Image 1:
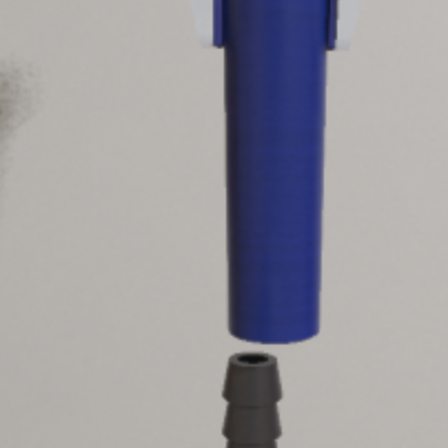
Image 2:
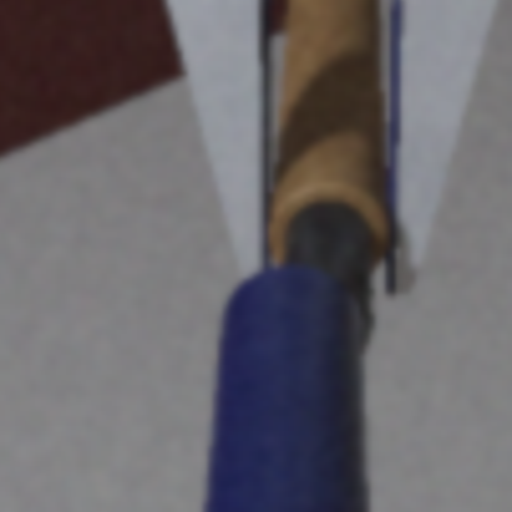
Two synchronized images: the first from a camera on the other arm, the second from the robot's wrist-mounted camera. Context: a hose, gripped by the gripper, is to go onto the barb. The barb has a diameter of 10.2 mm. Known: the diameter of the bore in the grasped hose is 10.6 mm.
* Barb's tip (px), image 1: [252, 358]
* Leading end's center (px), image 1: [273, 331]
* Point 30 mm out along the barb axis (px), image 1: [255, 168]
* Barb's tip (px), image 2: [325, 351]
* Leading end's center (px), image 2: [291, 327]
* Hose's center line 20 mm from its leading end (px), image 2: [288, 430]
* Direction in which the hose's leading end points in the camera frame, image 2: [0.03, -0.48, 0.88]
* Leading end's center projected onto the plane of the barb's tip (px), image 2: [293, 297]
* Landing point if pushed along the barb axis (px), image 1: [272, 371]

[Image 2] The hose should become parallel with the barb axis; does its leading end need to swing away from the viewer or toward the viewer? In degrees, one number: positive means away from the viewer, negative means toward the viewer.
-1

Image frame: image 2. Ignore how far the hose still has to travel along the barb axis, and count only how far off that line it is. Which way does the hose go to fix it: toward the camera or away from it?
Away from the camera, 6.2 mm.

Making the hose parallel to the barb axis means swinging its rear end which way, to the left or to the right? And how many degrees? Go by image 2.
Left, 1°

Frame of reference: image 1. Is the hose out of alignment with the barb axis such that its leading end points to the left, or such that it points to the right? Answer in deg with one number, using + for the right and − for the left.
+1

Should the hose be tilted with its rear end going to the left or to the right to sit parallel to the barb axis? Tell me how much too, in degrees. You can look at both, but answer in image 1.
Right, 1°

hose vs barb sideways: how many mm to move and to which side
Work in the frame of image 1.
3.2 mm, left
